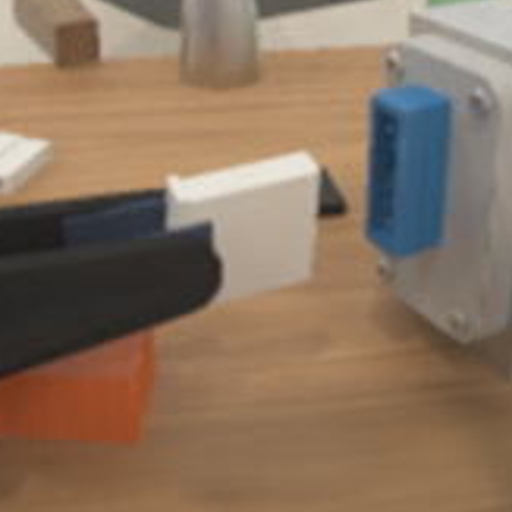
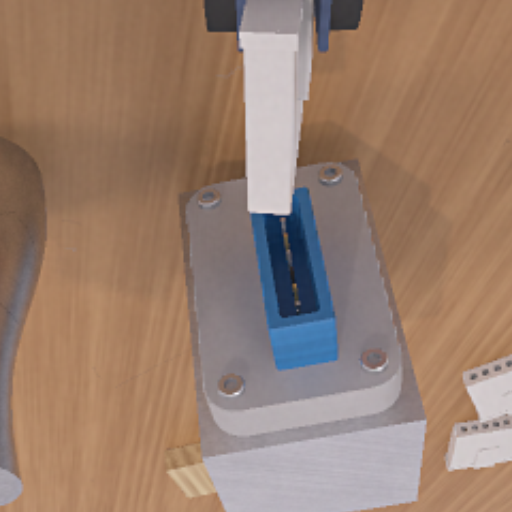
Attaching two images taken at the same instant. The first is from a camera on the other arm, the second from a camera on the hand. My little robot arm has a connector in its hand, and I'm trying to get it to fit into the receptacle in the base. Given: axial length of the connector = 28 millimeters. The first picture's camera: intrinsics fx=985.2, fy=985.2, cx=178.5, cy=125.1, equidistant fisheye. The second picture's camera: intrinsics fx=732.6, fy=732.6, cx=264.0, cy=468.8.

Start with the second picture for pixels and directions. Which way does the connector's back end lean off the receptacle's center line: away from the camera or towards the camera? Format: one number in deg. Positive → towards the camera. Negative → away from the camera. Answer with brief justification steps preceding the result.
If it were straight, the connector would be seen about 50° from end-on
It's seen about 54° from end-on
Its back end leans 54 - 50 = 4° away from the camera, so its leading end points towards the camera
Answer: -4
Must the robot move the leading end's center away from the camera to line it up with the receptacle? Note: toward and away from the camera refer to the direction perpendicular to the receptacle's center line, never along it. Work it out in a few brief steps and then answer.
The second picture: leading end at [276, 157], receptacle at [289, 254]
The first picture: leading end at [308, 217], receptacle at [383, 178]
Let g be the gap along the axis, d the offset away from the second picture's camera, and s the offset to the right in the second picture
s ≈ 0.3 mm
In the second picture it looks 15.5 mm out along the axis: 0.69 g + 0.72 d = 15.5
In the first picture it looks 3.7 mm across the axis (down is positive): 0.85 d - 0.53 s = 3.7
Solving: g = 17.7 mm, d = 4.5 mm
Answer: no
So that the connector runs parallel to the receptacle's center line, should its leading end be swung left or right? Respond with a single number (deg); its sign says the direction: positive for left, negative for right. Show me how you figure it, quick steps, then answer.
Leading end at [276, 157]
20 mm back along its center line: [278, 33]
If it were straight, that would be at [260, 40]
The difference has a component of 19.1 px right
At about 7.09 px/mm, that's 19.1 / 7.09 = 2.7 mm
Its back end leans asin(2.7 / 20) = 8° that way, so its leading end points left
Answer: -8
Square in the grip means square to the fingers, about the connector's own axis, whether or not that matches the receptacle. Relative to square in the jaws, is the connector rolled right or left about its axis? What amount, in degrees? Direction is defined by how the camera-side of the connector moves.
left, 6 degrees
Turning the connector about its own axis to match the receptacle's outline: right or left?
right
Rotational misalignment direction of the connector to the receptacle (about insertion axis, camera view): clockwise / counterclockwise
clockwise
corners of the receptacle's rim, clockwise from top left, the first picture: [375, 106], [397, 117], [390, 247], [369, 233]
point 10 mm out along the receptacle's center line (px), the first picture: [343, 189]
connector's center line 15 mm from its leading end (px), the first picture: [238, 235]
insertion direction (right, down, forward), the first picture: [0.90, -0.19, 0.39]
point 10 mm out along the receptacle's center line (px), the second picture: [283, 212]
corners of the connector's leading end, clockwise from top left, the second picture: [265, 105], [303, 107], [290, 216], [247, 213]
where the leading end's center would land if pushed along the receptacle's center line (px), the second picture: [288, 236]
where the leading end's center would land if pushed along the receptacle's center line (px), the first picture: [381, 197]
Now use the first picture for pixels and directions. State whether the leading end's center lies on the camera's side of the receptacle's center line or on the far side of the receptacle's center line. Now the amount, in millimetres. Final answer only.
far side, 2.6 mm
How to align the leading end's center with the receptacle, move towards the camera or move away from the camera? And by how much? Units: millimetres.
towards, 2.6 mm
